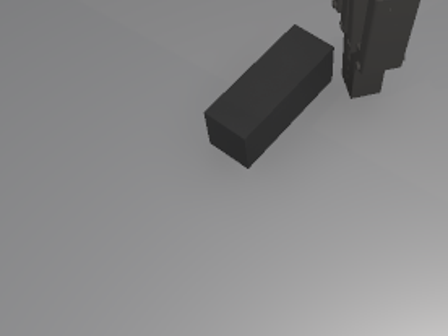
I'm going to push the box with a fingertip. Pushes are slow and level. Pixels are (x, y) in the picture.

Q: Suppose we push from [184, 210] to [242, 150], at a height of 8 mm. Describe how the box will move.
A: It slides along with almost no turn.
